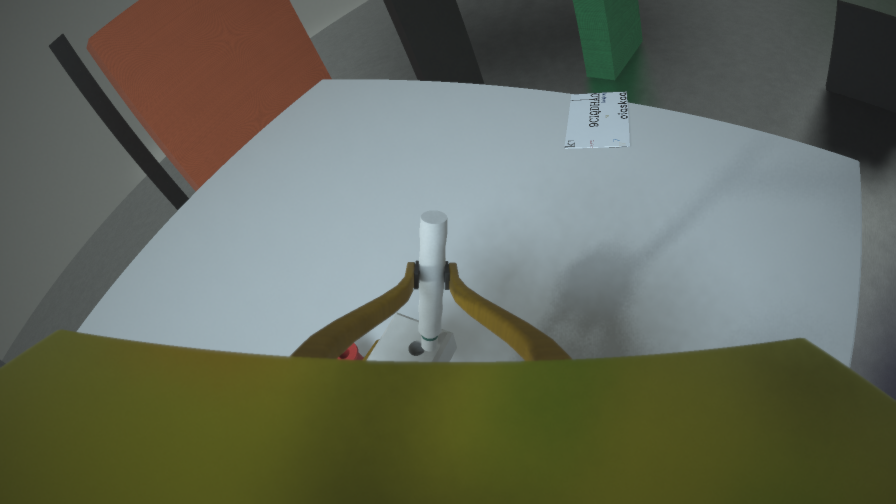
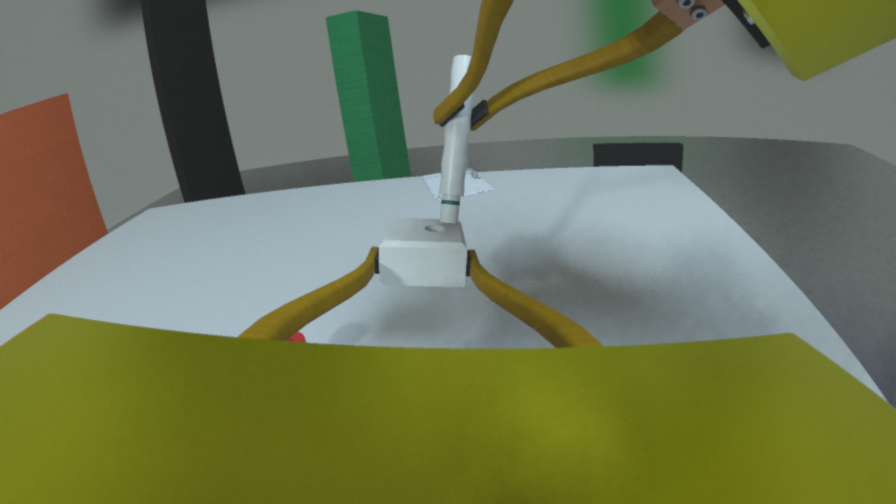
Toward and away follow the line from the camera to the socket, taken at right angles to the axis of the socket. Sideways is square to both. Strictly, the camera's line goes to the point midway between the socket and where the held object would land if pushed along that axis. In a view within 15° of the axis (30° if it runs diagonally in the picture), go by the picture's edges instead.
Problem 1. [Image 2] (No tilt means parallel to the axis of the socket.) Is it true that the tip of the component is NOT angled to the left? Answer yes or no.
no

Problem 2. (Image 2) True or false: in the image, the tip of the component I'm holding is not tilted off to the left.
False

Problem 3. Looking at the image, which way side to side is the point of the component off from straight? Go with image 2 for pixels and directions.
Left

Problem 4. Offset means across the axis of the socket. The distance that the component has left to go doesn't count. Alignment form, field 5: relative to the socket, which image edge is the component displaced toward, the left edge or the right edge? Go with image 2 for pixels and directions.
Right edge

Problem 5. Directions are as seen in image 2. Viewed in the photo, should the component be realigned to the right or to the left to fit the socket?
Left

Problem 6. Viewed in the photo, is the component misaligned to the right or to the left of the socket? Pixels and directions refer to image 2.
Right

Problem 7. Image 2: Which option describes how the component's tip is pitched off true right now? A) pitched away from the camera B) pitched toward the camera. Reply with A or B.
B

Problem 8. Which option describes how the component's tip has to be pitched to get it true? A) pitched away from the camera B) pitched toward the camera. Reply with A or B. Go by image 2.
A

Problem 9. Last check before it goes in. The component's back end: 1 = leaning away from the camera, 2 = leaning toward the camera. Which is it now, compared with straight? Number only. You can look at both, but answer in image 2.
1

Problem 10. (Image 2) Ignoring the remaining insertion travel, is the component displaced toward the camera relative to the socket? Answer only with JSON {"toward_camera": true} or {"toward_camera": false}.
{"toward_camera": false}
